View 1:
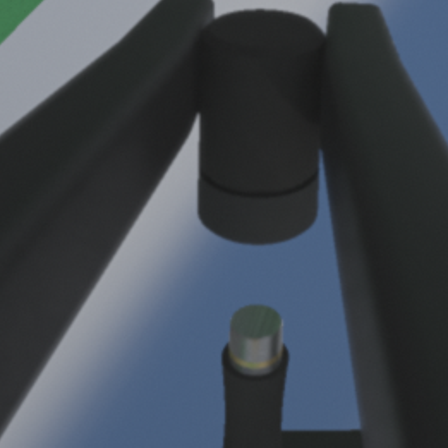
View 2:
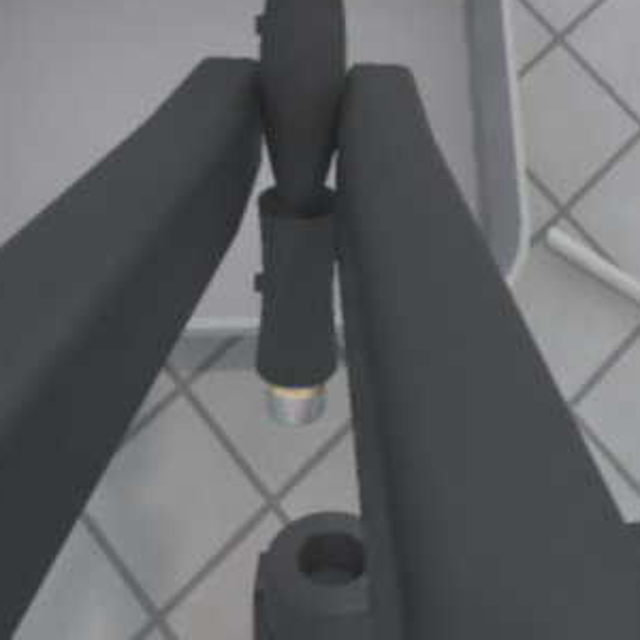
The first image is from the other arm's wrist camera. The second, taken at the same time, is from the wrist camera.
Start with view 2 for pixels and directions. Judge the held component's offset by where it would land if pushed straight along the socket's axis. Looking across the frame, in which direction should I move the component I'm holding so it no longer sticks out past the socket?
To the right.
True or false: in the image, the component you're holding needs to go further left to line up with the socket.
False
